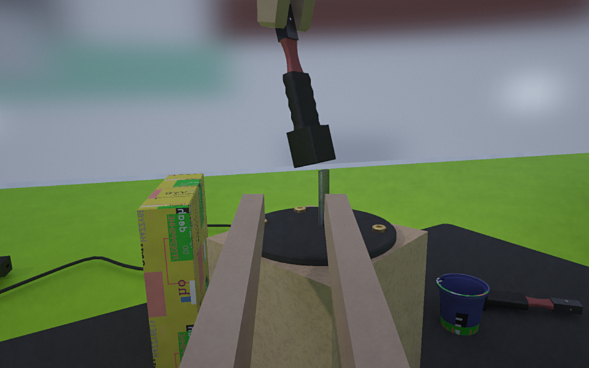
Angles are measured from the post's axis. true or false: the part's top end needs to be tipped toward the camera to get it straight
true
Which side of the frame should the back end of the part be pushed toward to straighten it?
Right
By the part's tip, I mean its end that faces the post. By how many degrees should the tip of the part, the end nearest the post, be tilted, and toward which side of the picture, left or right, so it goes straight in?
12.0° to the left
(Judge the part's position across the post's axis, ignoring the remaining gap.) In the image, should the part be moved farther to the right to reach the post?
Yes
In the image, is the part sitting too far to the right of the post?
No
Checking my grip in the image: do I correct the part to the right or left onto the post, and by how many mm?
Right, 4 mm
